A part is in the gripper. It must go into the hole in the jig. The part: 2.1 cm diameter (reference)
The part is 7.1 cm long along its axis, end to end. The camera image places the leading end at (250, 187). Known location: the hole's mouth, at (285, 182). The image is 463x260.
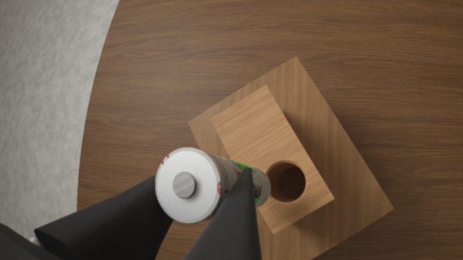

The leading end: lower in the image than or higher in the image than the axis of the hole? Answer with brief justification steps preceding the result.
Leading end at (250, 187), hole at (285, 182)
Gap along the axis ≈ 19.4 mm
Pushed straight in, it lands at (259, 187)
Its miss has a component of 6.1 px toward the bottom of the picture
Scale that way ≈ 1.75 px/mm
Offset = 6.1 / 1.75 = 3.5 mm
Final answer: Lower
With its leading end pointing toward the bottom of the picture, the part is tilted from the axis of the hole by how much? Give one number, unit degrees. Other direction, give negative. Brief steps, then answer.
Leading end at (250, 187)
50 mm back along its center line: (213, 186)
If it were straight, that would be at (212, 187)
The difference has a component of 0.7 px toward the top of the picture
At about 2.96 px/mm, that's 0.7 / 2.96 = 0.2 mm
Its rear end leans asin(0.2 / 50) = 0° that way
Final answer: 0
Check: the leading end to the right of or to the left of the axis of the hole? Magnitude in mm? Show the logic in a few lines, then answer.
Leading end at (250, 187), hole at (285, 182)
Gap along the axis ≈ 19.4 mm
Pushed straight in, it lands at (259, 187)
Its miss has a component of 25.7 px left
Scale that way ≈ 1.73 px/mm
Offset = 25.7 / 1.73 = 14.9 mm
Final answer: 14.9 mm left
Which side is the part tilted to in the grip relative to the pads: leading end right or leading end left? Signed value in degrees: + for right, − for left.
0
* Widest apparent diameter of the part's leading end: 41 px
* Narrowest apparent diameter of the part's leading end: 39 px
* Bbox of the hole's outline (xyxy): [265, 162, 305, 202]
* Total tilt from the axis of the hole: 0°
